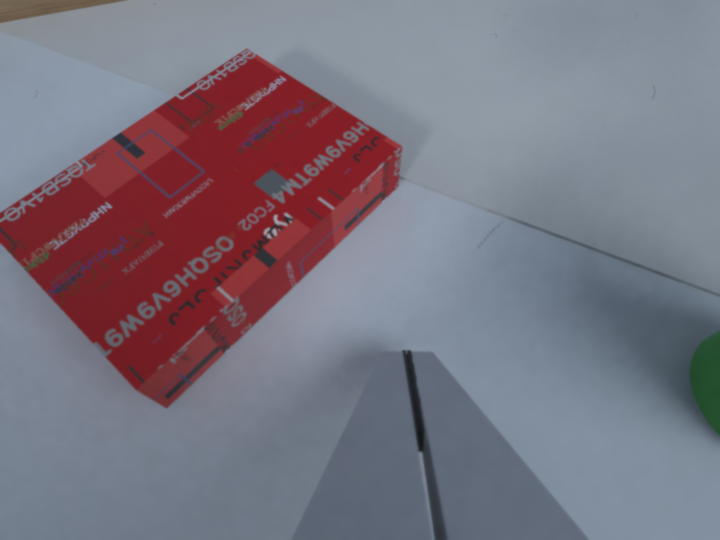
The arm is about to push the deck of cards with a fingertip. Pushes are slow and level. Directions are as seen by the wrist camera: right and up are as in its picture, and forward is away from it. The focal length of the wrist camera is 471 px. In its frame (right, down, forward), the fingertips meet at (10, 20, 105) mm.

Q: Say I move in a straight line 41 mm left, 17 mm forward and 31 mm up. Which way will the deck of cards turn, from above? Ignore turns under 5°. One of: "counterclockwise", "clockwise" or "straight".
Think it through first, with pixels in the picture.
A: The push goes from (406, 358) to (242, 225).
In the picture, it goes mostly left.
The center of mass is at (212, 203). Projected to the push's height, it's at (214, 208).
The push's line passes through the center of mass.
Pushing left, through the center of mass, slides it with almost no turn.
Answer: straight
